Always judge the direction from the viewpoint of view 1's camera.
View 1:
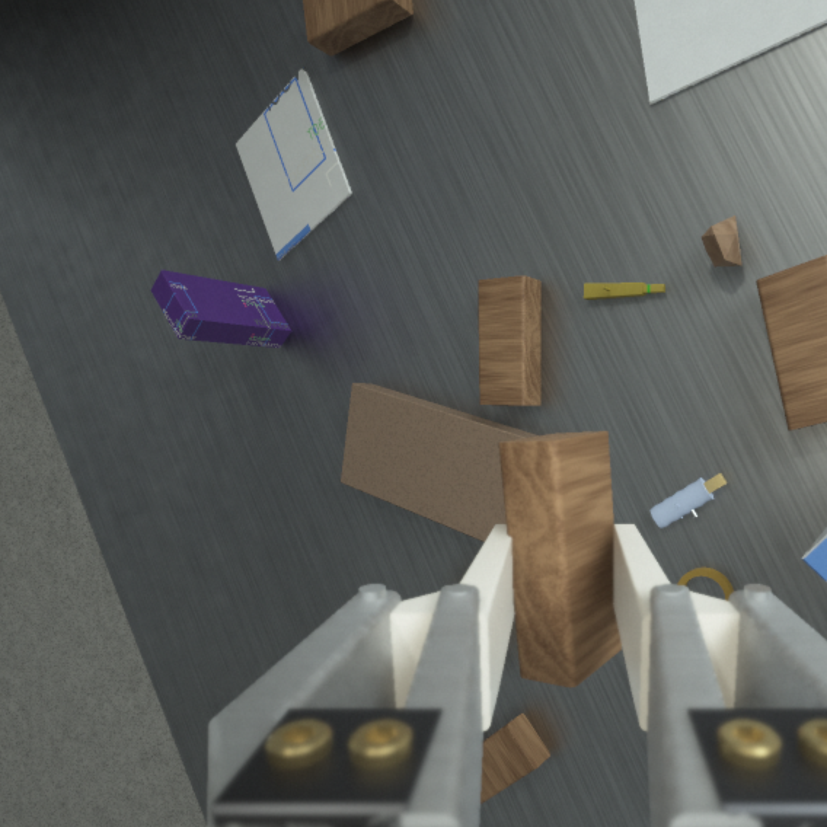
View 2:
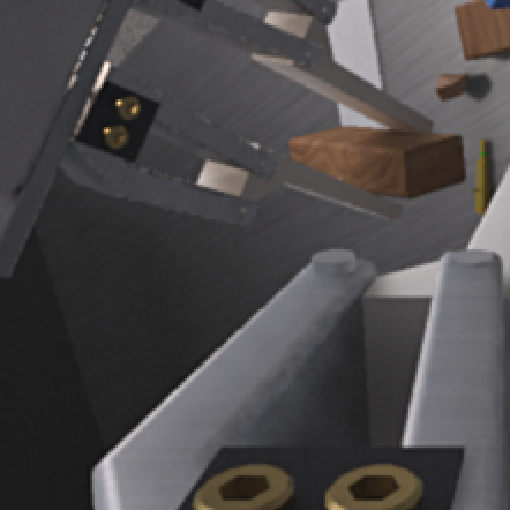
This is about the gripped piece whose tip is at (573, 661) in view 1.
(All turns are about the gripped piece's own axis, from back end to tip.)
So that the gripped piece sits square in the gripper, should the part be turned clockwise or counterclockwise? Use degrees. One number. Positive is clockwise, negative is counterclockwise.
-31.5
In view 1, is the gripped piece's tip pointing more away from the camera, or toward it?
Away
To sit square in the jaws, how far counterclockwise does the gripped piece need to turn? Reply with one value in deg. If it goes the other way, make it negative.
31.5
